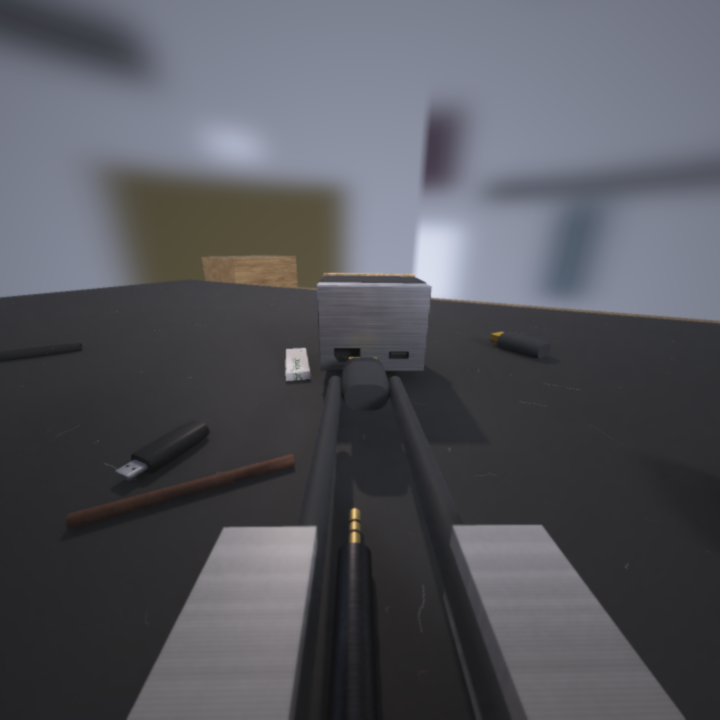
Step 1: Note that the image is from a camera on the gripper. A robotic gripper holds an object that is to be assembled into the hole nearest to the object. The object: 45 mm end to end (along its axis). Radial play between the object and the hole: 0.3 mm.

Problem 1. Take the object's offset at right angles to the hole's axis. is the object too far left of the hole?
no
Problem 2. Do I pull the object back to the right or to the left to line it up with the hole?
left
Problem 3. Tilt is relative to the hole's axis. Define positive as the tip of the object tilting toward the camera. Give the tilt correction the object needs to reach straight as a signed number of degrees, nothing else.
4
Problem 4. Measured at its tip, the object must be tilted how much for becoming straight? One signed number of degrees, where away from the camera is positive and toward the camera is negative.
-4°
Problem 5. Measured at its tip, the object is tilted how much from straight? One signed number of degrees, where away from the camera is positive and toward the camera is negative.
+4°
